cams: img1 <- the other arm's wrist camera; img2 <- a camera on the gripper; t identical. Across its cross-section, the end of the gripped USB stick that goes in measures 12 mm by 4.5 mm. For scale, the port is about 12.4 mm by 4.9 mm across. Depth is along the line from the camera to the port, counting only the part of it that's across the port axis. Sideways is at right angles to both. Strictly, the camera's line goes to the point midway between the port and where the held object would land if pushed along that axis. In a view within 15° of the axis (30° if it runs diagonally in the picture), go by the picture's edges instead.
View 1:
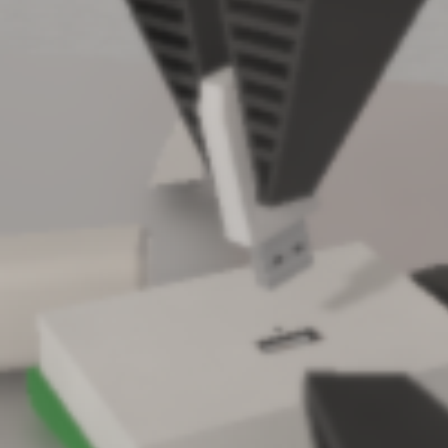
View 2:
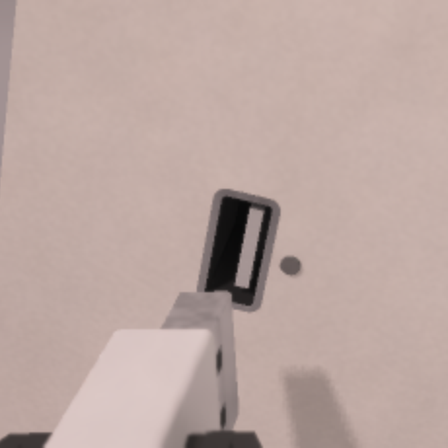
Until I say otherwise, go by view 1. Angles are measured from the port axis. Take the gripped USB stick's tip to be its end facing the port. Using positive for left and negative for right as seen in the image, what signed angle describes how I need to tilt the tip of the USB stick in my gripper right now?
10.1°
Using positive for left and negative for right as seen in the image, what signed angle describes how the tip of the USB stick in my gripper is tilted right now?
-10.1°
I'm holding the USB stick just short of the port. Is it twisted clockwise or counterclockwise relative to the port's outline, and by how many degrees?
Counterclockwise, 14.8 degrees.
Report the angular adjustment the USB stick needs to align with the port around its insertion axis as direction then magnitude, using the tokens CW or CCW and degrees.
CW 14.8
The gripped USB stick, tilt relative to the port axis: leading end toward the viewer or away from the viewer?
Away
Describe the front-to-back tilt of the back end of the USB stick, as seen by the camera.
Leaning toward the camera
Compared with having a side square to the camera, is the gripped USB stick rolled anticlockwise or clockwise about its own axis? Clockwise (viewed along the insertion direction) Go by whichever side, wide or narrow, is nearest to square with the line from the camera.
Anticlockwise
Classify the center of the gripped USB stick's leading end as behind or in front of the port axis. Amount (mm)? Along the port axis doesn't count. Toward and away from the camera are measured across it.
Behind, 1.0 mm
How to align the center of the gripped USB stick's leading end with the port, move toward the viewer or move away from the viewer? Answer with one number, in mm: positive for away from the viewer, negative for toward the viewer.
-1.0
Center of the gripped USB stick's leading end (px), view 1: (286, 275)
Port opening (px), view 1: (289, 340)
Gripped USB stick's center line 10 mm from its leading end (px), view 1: (276, 232)
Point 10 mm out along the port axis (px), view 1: (288, 296)
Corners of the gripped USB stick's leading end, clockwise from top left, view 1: (256, 286), (300, 259), (315, 265), (270, 292)
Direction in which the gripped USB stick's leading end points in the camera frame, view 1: [0.16, 0.92, 0.36]
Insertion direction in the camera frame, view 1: [-0.01, 0.96, 0.28]
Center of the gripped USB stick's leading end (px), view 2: (210, 353)
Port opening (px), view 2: (237, 251)
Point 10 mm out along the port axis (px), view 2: (209, 319)
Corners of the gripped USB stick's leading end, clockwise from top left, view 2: (179, 290), (231, 290), (239, 413), (188, 414)
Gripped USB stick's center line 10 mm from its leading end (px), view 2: (180, 419)
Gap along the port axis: 14.0 mm
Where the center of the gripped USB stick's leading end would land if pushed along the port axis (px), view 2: (249, 254)
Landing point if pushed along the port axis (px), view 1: (286, 338)
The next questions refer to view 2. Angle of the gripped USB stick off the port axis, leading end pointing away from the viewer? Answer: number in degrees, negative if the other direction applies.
11.0
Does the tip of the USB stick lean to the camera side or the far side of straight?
It leans to the far side, by 11.0°.
